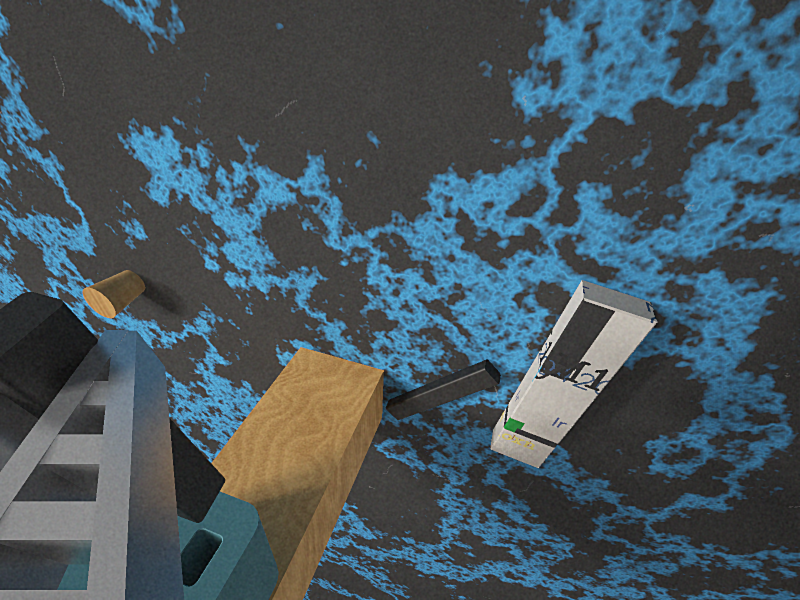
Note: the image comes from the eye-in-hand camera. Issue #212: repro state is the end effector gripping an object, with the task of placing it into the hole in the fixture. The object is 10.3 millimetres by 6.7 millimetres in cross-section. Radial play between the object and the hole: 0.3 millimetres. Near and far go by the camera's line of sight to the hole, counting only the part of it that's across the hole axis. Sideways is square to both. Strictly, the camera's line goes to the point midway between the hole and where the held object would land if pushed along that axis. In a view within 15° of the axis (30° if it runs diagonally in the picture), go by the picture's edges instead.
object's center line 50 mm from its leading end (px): [70, 380]
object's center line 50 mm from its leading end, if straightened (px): [119, 337]
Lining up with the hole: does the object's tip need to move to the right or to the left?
left
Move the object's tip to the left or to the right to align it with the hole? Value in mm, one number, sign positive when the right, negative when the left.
-6.6
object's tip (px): [202, 496]
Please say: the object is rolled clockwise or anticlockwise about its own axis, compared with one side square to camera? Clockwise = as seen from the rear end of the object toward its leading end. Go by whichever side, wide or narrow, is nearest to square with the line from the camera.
anticlockwise
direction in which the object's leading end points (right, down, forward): [0.00, 0.69, 0.73]
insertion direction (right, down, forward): [-0.05, 0.80, 0.60]
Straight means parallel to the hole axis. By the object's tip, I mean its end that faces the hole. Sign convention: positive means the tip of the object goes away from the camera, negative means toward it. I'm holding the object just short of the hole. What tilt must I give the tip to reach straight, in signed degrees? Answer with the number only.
-5
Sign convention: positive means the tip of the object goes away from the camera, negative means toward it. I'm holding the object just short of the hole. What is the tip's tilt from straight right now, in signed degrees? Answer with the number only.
5
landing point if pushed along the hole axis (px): [215, 522]
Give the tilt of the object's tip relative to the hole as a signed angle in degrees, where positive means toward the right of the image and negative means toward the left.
+9°
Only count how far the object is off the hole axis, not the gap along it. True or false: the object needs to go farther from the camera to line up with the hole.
False
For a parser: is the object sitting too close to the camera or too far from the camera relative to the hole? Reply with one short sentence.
It is too far from the camera.
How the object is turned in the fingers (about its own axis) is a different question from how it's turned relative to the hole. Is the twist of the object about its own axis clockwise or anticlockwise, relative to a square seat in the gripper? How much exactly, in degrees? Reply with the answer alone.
clockwise, 17°
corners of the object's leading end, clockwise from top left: [203, 469], [227, 478], [200, 524], [175, 514]
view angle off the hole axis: 28°
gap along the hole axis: 13.5 mm
